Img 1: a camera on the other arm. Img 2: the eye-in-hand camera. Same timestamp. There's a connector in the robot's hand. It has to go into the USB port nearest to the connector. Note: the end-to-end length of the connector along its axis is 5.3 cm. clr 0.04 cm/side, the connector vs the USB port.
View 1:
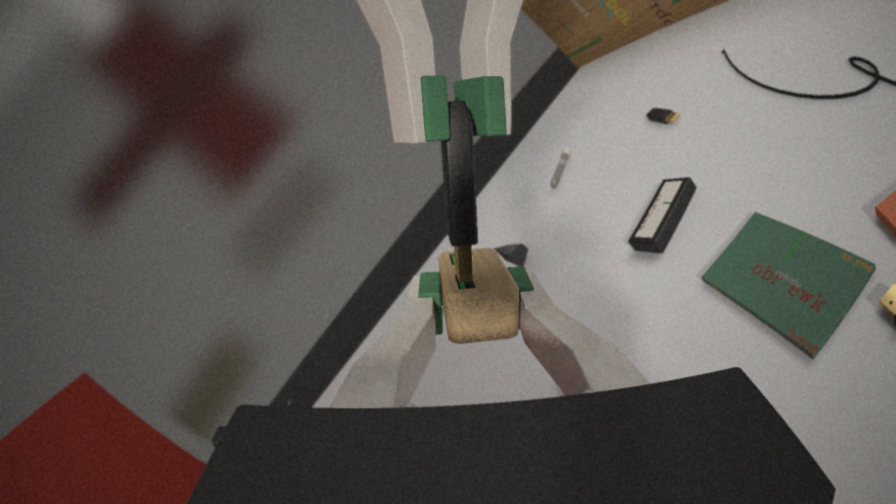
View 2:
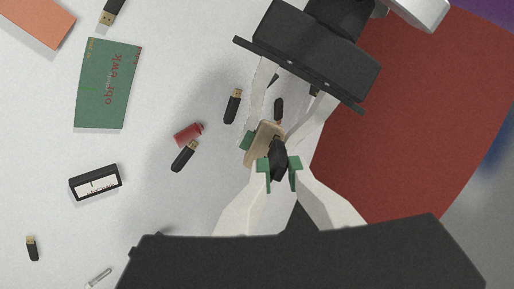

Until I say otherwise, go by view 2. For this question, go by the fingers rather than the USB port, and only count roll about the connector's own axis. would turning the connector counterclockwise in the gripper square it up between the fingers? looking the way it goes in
yes

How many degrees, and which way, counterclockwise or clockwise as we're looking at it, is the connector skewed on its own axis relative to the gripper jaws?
28 degrees clockwise
